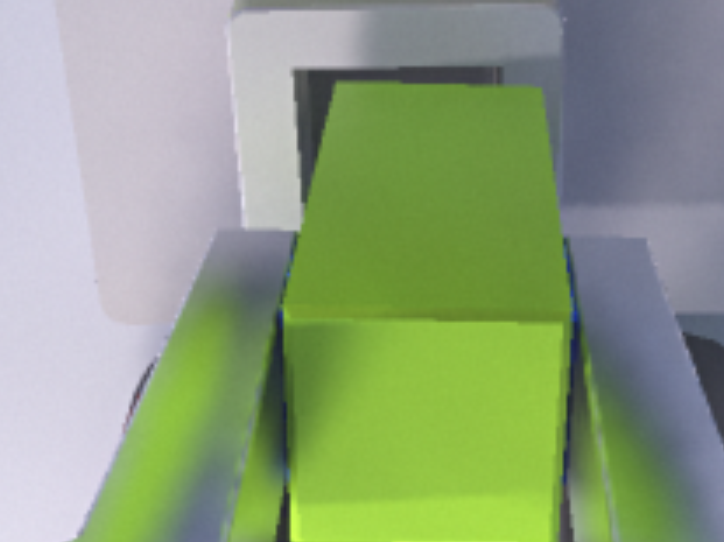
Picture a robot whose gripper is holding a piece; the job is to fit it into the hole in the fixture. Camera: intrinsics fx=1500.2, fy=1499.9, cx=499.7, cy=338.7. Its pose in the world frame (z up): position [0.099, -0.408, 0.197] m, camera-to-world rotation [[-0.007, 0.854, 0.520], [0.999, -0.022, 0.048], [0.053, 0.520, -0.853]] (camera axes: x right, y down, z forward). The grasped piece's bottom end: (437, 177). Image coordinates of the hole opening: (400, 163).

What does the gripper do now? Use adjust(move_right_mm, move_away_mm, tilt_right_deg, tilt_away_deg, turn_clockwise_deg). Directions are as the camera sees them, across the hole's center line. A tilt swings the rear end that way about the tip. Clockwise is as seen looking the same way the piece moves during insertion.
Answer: adjust(-4.2, -0.5, 2, 3, -2)
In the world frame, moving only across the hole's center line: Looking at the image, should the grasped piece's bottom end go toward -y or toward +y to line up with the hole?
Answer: -y
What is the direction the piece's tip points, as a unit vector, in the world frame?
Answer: [0.06, 0.03, -1.00]
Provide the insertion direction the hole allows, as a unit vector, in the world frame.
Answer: [0.00, 0.00, -1.00]
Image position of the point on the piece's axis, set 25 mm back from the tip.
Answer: (433, 271)
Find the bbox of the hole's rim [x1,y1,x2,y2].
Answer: [292, 65, 502, 254]
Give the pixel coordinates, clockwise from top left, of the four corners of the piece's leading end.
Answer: (343, 85), (534, 90), (526, 263), (346, 259)
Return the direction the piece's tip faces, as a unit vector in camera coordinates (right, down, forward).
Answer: [-0.02, -0.47, 0.88]
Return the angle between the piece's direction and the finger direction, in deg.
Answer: 0
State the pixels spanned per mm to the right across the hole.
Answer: 8.7
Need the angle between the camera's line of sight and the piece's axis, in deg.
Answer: 22
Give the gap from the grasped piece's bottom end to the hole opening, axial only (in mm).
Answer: 2.8
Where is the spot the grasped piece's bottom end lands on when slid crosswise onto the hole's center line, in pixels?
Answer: (400, 173)
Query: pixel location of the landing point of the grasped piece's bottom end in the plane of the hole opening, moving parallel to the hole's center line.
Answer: (437, 167)
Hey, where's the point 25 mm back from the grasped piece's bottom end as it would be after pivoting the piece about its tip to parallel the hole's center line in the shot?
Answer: (442, 284)
